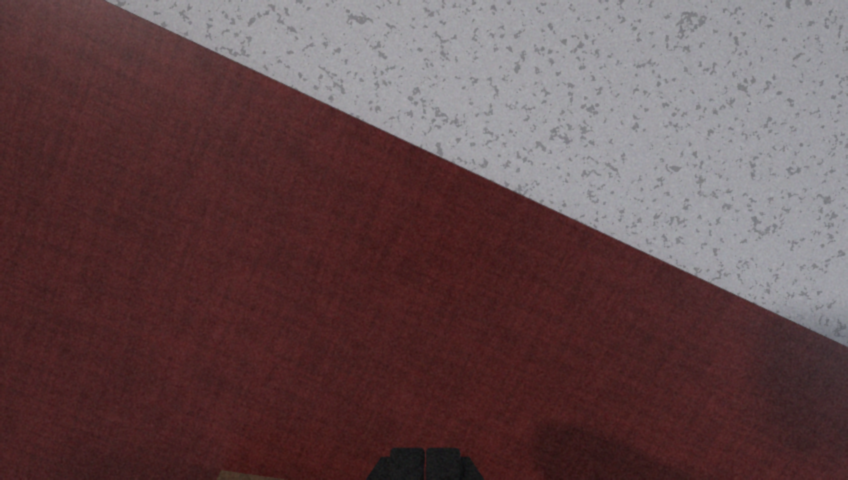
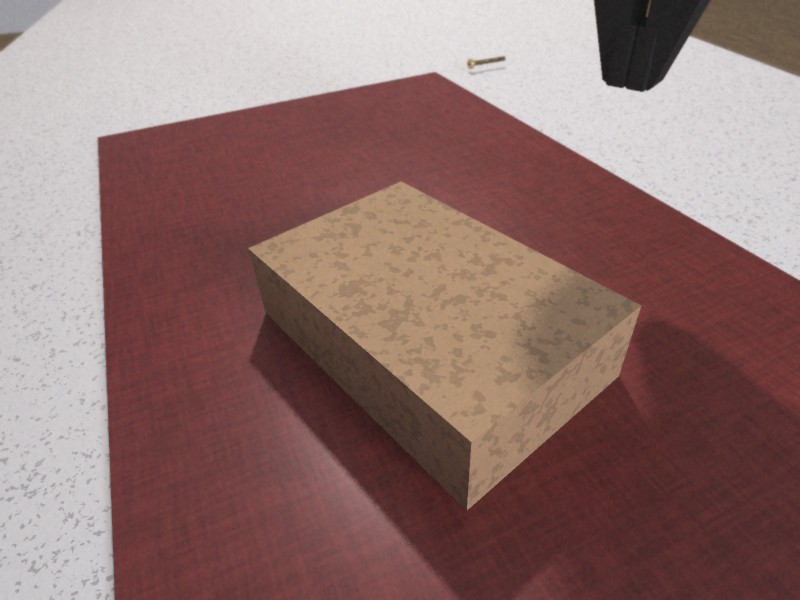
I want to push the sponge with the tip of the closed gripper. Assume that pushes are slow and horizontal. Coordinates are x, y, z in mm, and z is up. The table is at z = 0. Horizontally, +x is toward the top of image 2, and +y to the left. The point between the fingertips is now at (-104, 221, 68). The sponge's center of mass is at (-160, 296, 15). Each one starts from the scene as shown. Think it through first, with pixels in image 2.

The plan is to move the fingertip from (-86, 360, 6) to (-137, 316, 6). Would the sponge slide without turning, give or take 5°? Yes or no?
Center of mass: (426, 309)
Path: (281, 222) to (371, 290)
Looking along the push, its line passes 1 mm right of the center of mass.
That leaves almost no lever to turn it.
Answer: Yes

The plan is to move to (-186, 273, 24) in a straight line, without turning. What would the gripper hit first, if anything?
Path of the gripper's tip: (631, 83) to (510, 341)
Height above the table: 68 mm to 24 mm
After 93 mm, a finger hits the sponge at (519, 314).
Answer: The sponge
